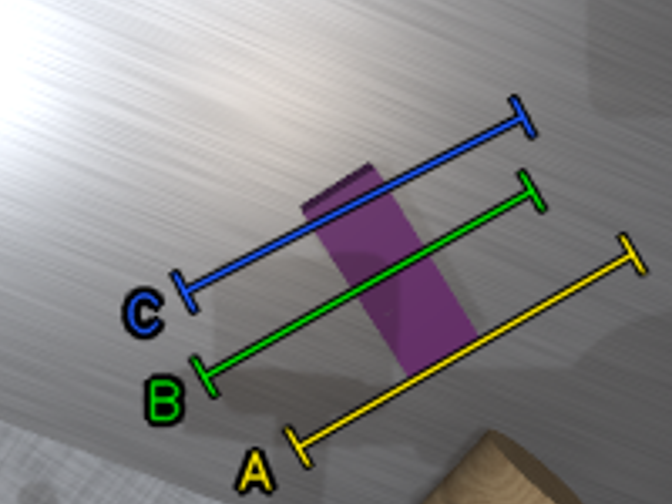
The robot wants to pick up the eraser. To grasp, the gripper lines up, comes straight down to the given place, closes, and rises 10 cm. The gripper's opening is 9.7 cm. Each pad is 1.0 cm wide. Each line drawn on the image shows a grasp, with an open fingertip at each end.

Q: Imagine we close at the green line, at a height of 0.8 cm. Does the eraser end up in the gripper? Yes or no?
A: No
